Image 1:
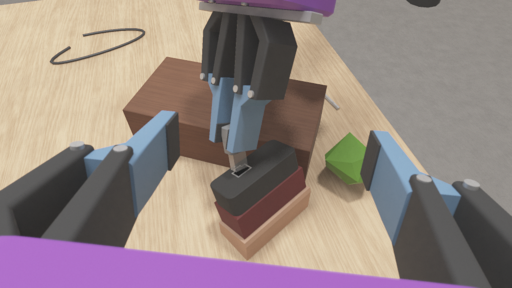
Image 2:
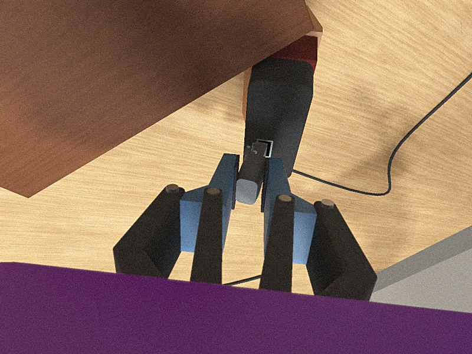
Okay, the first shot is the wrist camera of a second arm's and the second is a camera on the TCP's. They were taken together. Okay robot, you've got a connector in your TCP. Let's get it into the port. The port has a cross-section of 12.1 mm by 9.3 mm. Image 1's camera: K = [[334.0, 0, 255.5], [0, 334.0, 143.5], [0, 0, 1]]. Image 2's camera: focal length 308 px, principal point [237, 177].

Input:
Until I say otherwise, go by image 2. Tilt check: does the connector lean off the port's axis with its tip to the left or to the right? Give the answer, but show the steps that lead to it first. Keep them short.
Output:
Tip at [260, 150]
30 mm back along its center line: [248, 185]
If it were straight, that would be at [253, 195]
The difference has a component of 6.4 px to the left
At about 2.05 px/mm, that's 6.4 / 2.05 = 3.1 mm
Its tail end leans asin(3.1 / 30) = 6° that way, so its tip points to the right
Final answer: Right

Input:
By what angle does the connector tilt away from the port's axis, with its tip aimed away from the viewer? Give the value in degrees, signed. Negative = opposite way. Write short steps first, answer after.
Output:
If it were straight, the connector would be seen about 48° from end-on
It's seen about 36° from end-on
Its tail end leans 48 - 36 = 12° toward the viewer, so its tip points away from the viewer
Final answer: 12

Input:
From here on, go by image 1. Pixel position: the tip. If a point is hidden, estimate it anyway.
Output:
[239, 168]

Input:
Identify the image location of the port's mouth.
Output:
[241, 170]

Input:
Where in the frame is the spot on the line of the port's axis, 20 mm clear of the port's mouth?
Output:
[234, 150]

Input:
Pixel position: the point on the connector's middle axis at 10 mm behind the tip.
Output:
[237, 156]

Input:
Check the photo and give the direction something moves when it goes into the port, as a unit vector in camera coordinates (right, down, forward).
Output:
[0.24, 0.81, 0.54]

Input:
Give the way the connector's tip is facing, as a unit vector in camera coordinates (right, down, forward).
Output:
[0.13, 0.92, 0.36]

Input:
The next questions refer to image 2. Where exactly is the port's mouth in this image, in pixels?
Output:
[263, 148]

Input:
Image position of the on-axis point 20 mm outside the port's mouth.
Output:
[259, 176]

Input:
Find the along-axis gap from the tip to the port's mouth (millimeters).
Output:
1.7

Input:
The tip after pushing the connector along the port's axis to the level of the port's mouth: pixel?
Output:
[260, 148]

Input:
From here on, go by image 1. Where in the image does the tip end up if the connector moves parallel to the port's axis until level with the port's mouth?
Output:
[240, 170]

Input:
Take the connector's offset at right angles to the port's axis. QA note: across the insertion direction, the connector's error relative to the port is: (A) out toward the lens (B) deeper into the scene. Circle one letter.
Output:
B

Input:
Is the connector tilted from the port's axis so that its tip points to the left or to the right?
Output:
Left

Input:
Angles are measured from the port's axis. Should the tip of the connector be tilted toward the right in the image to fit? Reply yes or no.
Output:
yes
